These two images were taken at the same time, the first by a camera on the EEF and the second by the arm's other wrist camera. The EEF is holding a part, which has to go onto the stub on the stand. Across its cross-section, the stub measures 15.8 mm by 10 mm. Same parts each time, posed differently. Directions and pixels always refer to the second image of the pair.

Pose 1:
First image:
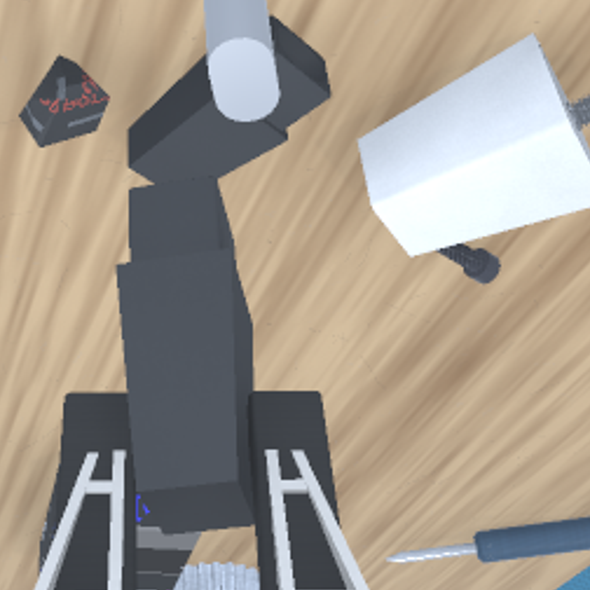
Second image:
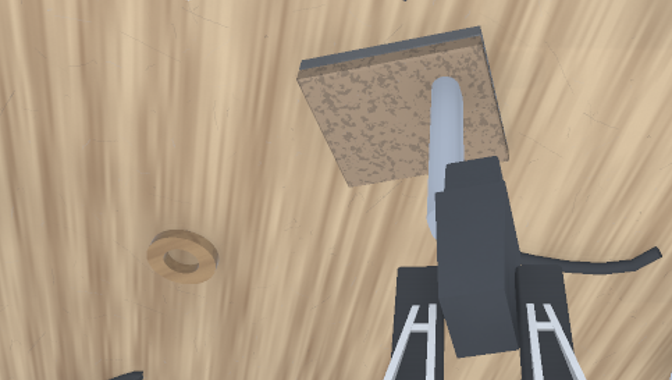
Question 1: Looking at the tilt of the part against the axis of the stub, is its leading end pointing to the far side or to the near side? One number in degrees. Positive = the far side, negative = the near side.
11
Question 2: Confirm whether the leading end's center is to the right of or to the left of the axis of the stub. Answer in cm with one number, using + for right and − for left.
0.93
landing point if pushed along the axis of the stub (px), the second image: (478,172)

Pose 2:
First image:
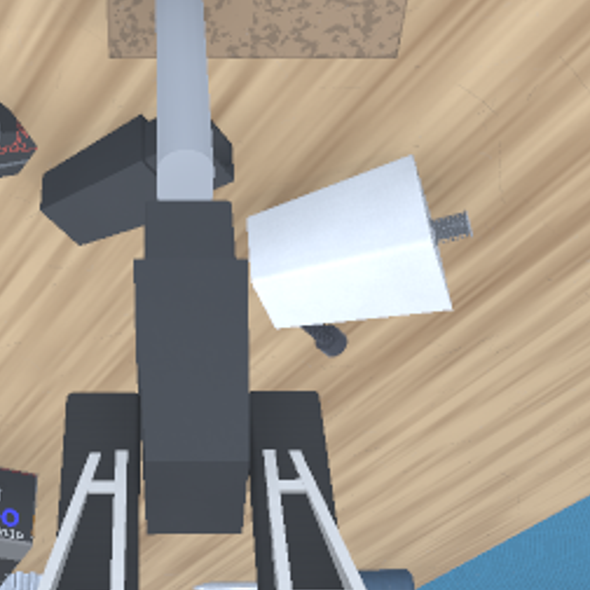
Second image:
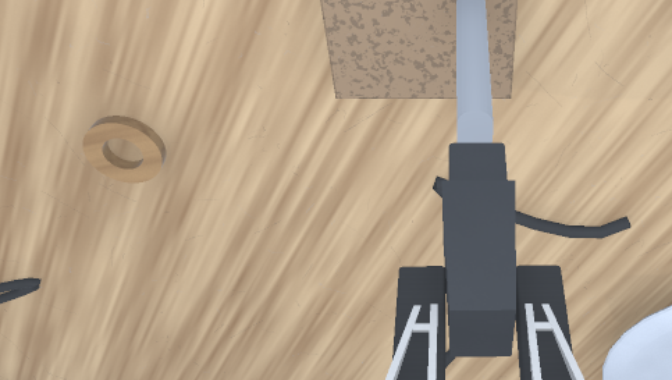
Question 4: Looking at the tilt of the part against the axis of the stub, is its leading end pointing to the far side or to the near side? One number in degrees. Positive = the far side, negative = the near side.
0
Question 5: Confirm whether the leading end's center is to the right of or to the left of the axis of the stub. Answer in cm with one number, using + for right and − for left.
0.00
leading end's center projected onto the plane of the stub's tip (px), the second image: (474,132)

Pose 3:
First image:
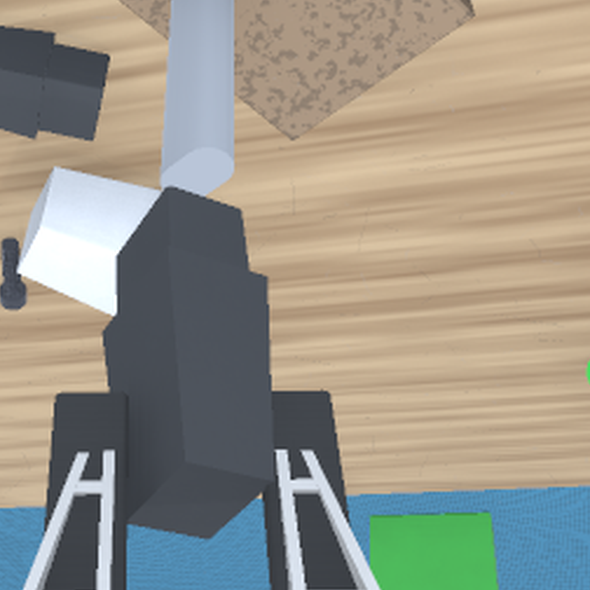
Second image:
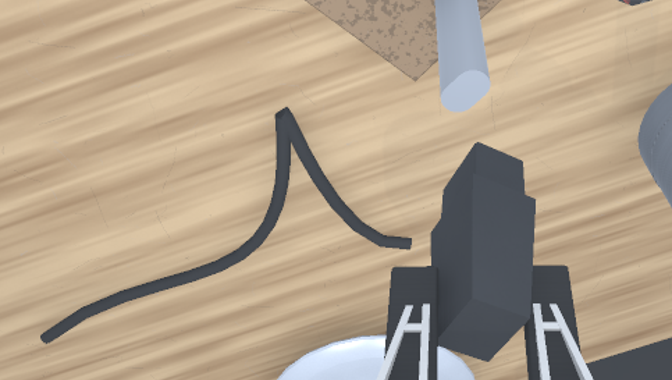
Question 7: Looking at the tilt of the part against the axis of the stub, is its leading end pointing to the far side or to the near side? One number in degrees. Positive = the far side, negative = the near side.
1
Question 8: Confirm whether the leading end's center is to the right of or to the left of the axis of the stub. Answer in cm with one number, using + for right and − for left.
0.20
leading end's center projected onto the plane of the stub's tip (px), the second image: (475,119)

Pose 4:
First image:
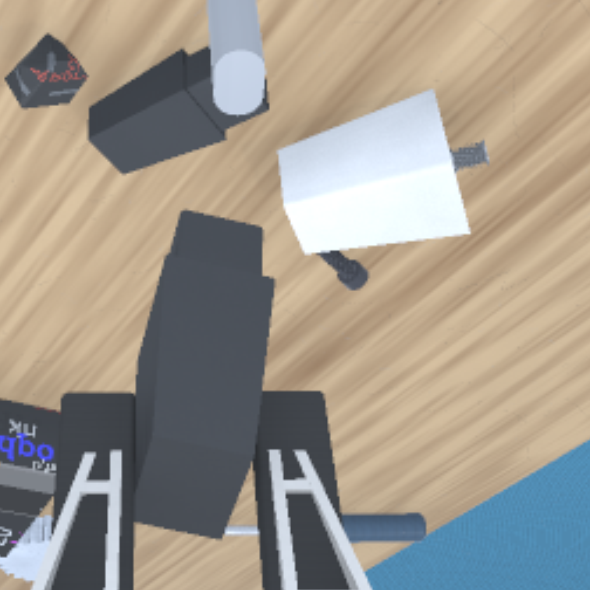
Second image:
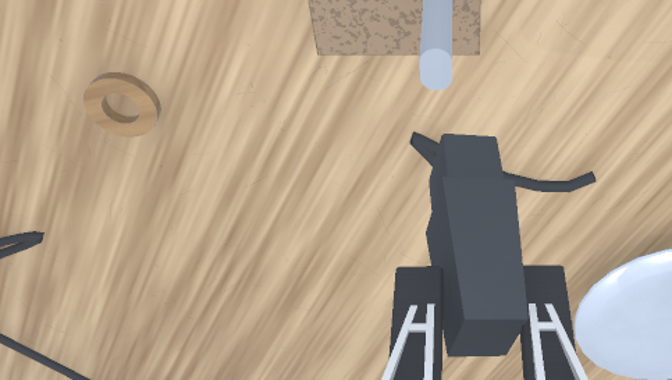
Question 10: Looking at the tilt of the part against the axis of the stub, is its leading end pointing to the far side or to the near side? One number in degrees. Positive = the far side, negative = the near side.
-7
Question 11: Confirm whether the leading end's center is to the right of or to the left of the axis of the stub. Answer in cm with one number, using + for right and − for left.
0.74
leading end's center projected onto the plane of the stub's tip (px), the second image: (460,57)

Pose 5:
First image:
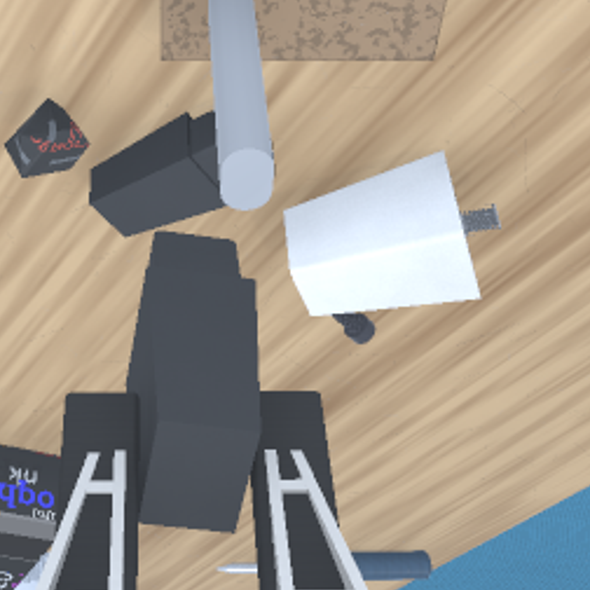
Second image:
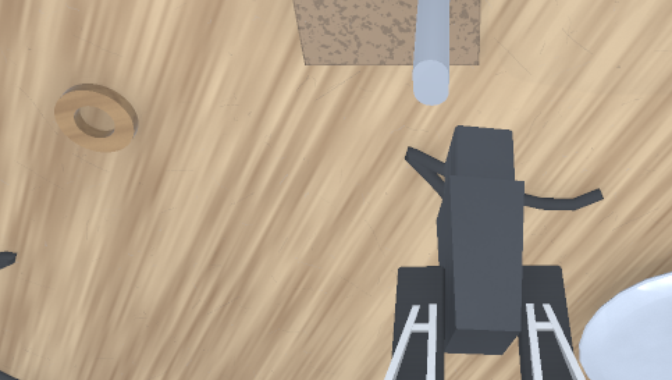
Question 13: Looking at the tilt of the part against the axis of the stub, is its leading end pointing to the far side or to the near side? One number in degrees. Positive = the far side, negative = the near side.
-16
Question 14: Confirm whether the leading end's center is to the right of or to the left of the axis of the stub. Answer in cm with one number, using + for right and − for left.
1.23
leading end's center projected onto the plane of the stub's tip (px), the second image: (474,83)
